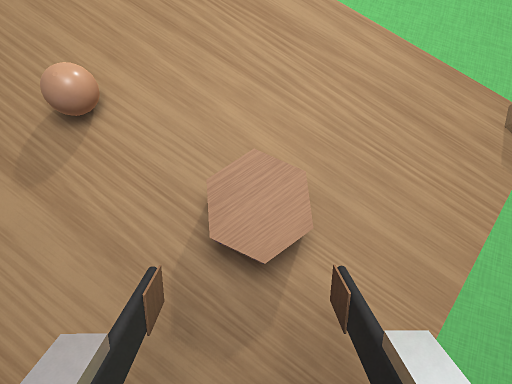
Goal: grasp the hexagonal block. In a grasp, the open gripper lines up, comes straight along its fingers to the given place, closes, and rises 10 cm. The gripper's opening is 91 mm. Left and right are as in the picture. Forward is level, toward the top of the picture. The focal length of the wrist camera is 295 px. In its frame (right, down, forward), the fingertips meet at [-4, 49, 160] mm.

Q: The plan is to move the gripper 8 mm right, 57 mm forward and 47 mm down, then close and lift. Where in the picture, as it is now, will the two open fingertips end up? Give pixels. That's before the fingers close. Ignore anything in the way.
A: [196, 198] and [319, 199]

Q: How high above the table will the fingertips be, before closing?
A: 24 mm

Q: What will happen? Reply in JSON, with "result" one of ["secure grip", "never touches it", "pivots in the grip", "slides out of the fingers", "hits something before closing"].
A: {"result": "secure grip"}
